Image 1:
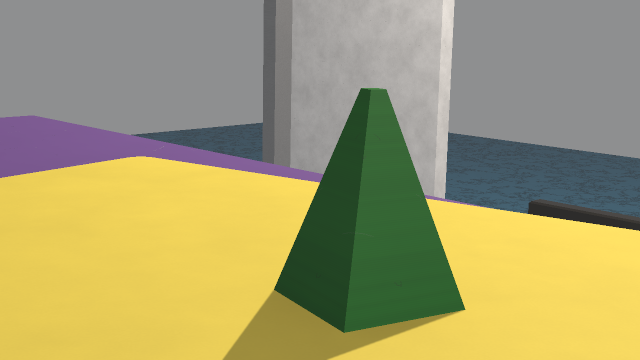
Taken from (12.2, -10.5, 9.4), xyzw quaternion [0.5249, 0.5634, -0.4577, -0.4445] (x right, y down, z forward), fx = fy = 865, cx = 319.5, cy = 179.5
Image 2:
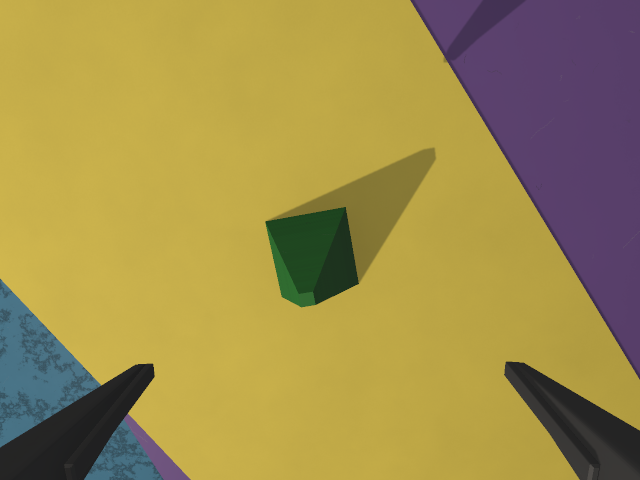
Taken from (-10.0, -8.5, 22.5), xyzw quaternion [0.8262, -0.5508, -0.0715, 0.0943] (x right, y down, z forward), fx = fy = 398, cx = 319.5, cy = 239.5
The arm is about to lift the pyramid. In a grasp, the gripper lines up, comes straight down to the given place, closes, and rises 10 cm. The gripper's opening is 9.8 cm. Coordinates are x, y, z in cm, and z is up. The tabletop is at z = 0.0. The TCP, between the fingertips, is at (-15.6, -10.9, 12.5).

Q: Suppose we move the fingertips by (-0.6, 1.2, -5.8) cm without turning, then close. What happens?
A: It's held firmly, and lifts cleanly.
